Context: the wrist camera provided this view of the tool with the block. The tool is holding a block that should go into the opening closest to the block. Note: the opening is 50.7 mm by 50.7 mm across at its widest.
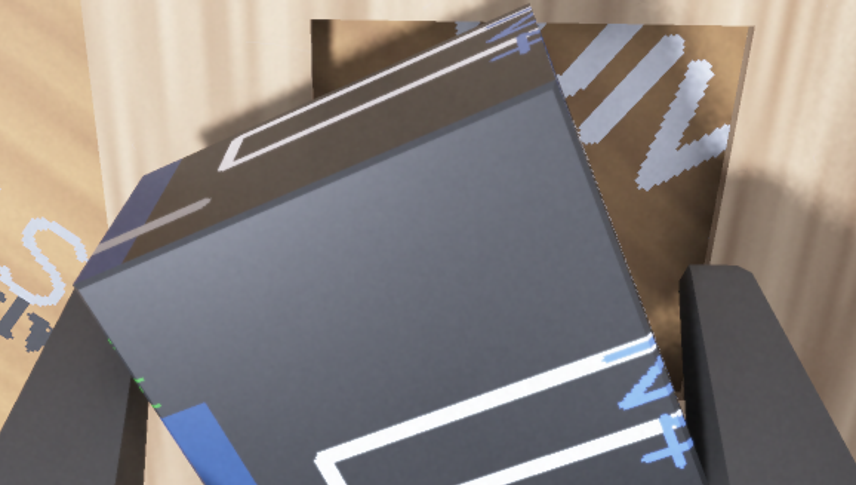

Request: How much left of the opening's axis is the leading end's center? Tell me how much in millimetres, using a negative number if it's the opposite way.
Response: +13

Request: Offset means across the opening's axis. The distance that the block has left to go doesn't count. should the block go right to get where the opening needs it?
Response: yes

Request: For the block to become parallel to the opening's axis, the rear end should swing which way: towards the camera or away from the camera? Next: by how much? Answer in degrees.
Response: 0°

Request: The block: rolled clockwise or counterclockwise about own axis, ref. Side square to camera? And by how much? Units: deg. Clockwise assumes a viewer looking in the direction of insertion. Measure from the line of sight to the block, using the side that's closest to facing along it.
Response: counterclockwise, 26°

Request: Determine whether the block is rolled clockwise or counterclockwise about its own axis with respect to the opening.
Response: counterclockwise

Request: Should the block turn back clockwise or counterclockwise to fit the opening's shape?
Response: clockwise

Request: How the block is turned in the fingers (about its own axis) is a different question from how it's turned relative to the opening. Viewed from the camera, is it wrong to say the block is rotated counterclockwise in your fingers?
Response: No

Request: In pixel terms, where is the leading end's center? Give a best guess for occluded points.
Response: (412, 270)

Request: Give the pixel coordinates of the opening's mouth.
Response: (514, 227)

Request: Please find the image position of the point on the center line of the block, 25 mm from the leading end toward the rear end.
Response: (408, 383)

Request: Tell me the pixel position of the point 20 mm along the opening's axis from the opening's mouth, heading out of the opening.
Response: (532, 301)

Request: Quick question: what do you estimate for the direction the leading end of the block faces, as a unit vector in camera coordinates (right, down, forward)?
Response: [0.05, -0.51, 0.86]

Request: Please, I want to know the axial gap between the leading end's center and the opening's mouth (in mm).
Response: 12 mm

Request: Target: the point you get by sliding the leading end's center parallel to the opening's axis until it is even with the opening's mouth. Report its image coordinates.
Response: (411, 227)

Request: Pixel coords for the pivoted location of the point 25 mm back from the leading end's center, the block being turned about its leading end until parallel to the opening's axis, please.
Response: (416, 383)

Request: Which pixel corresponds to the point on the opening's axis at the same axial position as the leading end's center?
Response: (524, 270)
